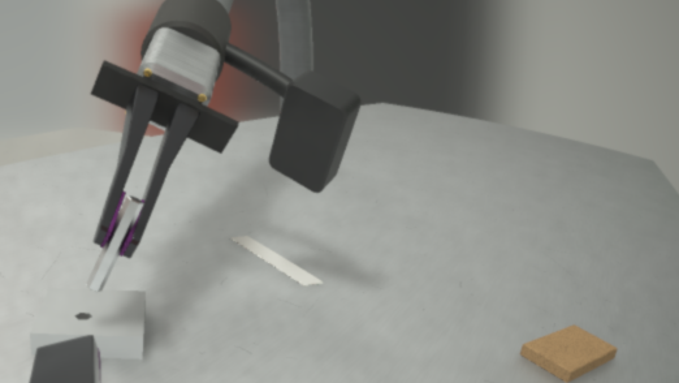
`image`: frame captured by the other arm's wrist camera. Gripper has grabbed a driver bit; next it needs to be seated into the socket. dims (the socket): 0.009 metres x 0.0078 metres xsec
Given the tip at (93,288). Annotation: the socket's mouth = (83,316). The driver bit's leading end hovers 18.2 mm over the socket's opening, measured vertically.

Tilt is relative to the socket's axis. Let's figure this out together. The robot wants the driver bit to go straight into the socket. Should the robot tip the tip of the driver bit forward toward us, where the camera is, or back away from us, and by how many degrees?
Forward toward us, 3 degrees.
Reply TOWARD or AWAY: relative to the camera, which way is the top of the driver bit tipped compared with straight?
TOWARD
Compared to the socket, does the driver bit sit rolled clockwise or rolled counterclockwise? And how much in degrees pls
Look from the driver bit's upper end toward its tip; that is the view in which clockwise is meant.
Can't tell exactly from this view: probably between 23° clockwise and 12° counterclockwise. A closer look or another angle would help.
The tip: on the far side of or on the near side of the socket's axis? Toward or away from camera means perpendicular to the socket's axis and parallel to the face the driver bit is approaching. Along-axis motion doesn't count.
near side
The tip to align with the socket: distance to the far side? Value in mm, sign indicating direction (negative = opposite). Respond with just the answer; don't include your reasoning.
8.2
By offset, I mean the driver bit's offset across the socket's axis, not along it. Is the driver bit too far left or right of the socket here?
right
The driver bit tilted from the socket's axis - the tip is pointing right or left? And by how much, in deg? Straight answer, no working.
24° left
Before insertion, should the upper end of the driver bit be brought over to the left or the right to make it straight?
left
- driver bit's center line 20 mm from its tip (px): (110,251)
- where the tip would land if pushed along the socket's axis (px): (94,323)
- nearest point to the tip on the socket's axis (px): (82,281)
